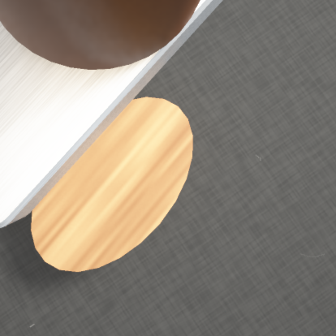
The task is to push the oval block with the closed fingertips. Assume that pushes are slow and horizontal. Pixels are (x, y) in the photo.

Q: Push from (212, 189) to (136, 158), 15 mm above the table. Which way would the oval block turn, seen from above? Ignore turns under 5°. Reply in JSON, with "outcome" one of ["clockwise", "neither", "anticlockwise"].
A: {"outcome": "anticlockwise"}
